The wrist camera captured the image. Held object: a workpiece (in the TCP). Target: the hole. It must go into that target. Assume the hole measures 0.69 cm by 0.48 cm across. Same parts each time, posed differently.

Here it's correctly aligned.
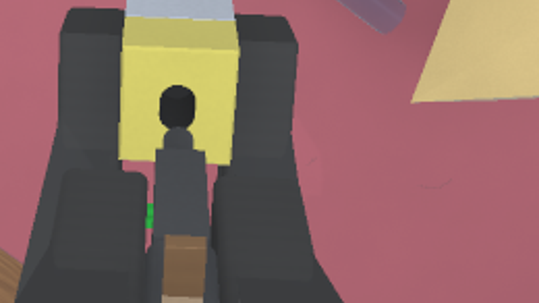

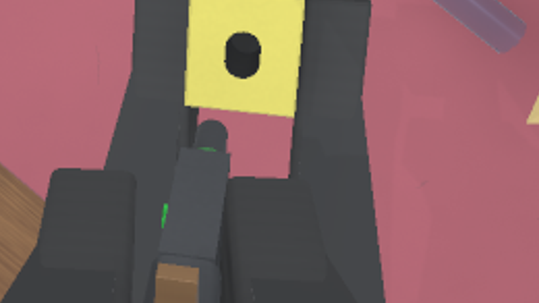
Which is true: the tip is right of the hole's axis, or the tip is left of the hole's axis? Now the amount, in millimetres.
1.5 mm left

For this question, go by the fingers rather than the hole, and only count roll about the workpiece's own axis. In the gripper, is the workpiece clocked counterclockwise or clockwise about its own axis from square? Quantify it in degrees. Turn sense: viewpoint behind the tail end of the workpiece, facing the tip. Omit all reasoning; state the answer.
1° counterclockwise

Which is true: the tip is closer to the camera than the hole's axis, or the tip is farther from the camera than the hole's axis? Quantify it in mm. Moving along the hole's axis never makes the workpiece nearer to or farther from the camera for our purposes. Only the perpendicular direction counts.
4.9 mm farther

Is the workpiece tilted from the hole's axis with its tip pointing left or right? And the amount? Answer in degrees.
2° left
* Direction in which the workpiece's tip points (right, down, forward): [0.18, -0.49, 0.85]

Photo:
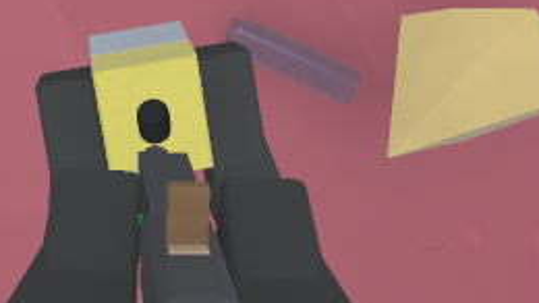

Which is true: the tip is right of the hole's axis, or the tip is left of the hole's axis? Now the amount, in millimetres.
1.4 mm left

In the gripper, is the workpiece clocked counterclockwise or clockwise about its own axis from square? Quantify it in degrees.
1° counterclockwise

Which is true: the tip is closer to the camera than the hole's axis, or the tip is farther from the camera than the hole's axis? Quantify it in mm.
0.9 mm closer

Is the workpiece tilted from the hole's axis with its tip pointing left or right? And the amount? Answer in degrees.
0°
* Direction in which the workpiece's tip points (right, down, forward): [-0.05, -0.18, 0.98]

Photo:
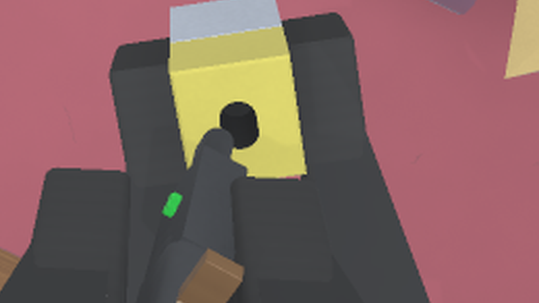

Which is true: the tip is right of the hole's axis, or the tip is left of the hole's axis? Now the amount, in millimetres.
3.4 mm left

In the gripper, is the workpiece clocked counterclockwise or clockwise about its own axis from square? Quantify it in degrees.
25° clockwise

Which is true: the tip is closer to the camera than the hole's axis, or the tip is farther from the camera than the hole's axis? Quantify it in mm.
0.5 mm closer

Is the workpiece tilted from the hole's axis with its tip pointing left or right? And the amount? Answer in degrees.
9° right
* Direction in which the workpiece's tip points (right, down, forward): [0.20, -0.40, 0.89]

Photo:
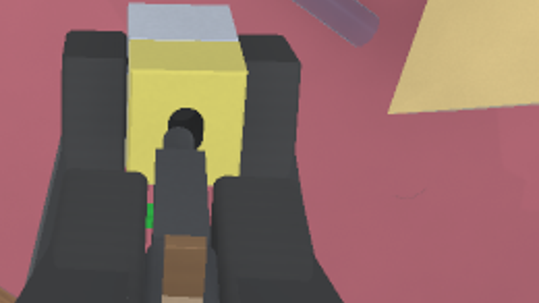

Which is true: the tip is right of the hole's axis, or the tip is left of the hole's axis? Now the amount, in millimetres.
1.3 mm left

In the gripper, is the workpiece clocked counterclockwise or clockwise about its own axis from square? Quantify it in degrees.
0°

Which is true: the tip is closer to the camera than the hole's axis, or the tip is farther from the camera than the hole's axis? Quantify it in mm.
2.8 mm closer

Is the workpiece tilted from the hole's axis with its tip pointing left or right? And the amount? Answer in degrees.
3° right
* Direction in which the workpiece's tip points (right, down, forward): [0.04, -0.38, 0.92]
